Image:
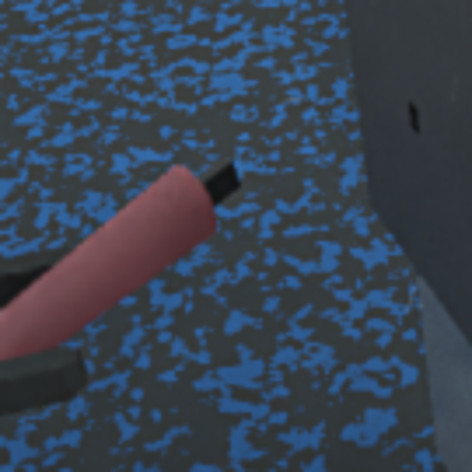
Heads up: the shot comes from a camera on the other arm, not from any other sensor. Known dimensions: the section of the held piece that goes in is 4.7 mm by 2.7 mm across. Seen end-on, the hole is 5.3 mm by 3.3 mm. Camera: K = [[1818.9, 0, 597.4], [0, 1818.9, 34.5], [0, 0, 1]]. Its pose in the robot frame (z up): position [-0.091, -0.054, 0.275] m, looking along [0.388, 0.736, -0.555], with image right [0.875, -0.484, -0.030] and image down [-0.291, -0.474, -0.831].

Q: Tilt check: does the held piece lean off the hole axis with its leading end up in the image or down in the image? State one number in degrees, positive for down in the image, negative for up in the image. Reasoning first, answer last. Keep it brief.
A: Leading end at (231, 171)
30 mm back along its center line: (82, 286)
If it were straight, that would be at (35, 237)
The difference has a component of 61.1 px down in the image
At about 6.98 px/mm, that's 61.1 / 6.98 = 8.8 mm
Its tail end leans asin(8.8 / 30) = 17° that way, so its leading end points up in the image
Answer: -17

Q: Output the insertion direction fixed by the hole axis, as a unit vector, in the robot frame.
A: [1.00, 0.00, 0.00]

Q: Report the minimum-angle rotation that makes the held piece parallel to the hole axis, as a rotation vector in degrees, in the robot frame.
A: [0, 1, -27]

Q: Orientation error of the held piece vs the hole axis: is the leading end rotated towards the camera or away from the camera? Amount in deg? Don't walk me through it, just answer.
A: away, 21 degrees
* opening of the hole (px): (414, 117)
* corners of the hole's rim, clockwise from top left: (408, 99), (417, 109), (419, 136), (411, 125)
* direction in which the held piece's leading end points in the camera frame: [0.57, -0.49, 0.66]
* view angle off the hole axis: 73 degrees
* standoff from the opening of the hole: 29.5 mm
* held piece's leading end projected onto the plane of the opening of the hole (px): (408, 112)
